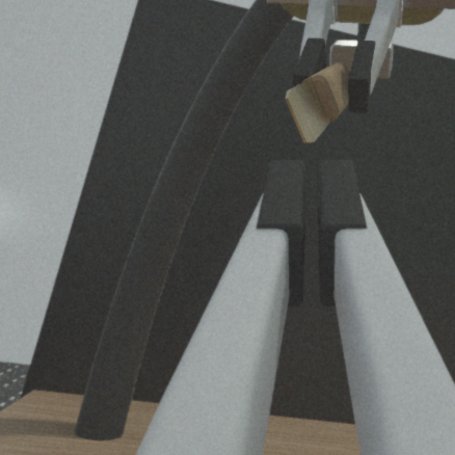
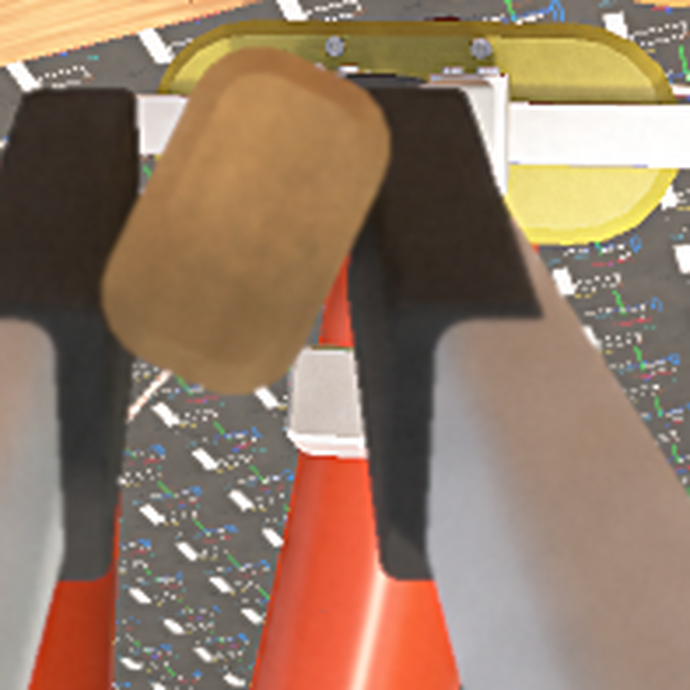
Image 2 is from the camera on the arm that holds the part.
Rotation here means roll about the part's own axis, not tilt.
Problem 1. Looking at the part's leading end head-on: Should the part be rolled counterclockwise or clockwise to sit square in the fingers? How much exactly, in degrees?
clockwise, 26°
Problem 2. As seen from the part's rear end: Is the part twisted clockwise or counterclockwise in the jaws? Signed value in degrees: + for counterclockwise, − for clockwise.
-26
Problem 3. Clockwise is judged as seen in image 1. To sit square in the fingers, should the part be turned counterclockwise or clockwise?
clockwise
